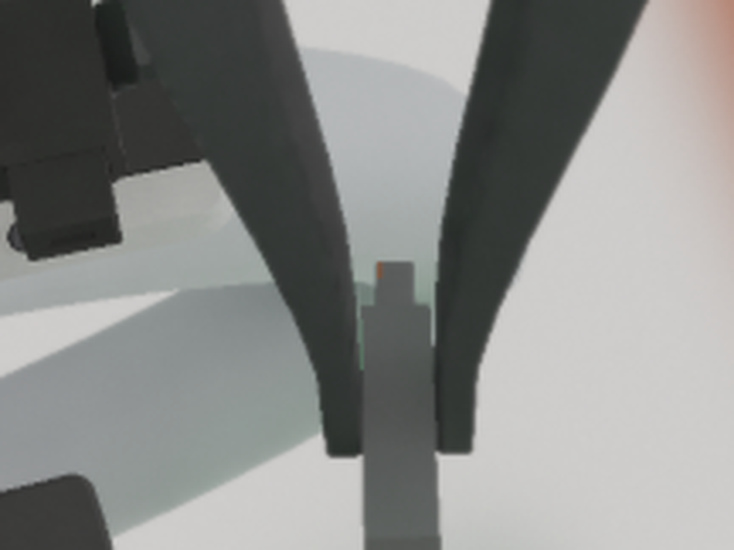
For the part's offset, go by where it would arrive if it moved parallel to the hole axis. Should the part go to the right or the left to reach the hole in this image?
The left
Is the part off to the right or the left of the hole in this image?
The right
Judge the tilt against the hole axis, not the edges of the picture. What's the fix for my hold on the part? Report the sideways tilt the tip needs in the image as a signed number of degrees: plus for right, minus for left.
-12°
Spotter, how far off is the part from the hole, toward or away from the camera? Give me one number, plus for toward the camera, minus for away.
-10.8 mm
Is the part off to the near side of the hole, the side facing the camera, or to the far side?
far
